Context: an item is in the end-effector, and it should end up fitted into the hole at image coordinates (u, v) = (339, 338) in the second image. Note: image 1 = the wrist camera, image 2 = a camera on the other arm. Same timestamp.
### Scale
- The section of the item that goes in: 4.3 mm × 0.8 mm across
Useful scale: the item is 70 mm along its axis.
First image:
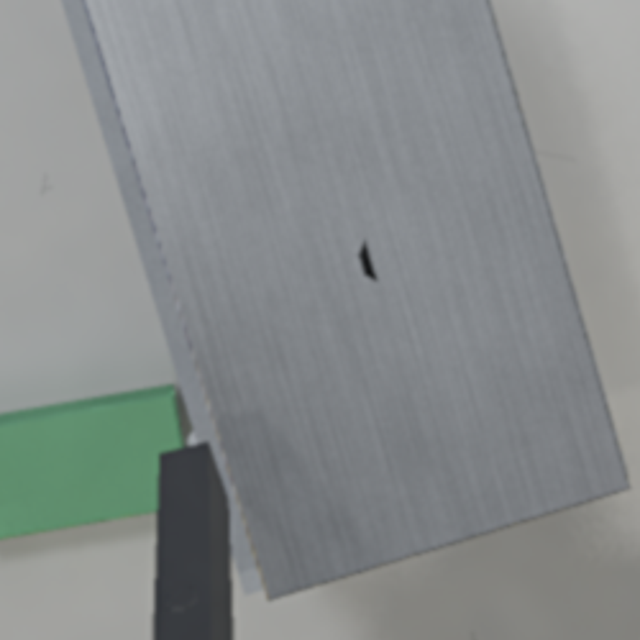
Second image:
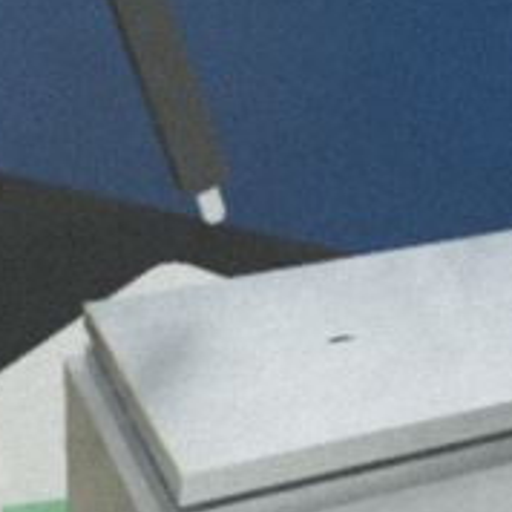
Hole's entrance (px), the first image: (366, 262)
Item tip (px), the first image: (194, 438)
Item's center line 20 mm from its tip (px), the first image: (194, 535)
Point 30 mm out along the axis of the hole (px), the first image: (402, 298)
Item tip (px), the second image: (216, 220)
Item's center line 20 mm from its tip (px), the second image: (185, 134)
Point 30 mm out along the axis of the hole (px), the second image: (355, 196)
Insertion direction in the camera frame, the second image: [-0.02, 0.89, 0.45]
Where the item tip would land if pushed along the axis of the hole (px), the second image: (214, 274)
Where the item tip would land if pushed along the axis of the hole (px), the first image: (191, 415)

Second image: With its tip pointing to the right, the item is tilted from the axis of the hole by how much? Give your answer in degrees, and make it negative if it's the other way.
20

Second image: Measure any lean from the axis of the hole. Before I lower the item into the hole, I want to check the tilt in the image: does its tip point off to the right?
Yes

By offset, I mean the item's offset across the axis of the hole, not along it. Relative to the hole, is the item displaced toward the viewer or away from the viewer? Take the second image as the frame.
Away from the viewer

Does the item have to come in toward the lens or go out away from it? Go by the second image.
in

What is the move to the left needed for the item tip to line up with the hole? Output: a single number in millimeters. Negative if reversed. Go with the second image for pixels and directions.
-25.6

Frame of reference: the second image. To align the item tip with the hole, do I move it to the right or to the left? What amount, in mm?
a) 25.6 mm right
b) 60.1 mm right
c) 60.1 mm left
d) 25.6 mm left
a

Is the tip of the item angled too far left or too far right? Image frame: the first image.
Too far right

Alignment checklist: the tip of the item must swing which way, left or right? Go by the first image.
left

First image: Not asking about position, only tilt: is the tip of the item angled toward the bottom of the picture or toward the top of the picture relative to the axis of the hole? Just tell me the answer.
Up

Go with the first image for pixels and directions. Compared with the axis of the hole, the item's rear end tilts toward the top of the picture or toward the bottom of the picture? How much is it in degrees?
20 degrees down
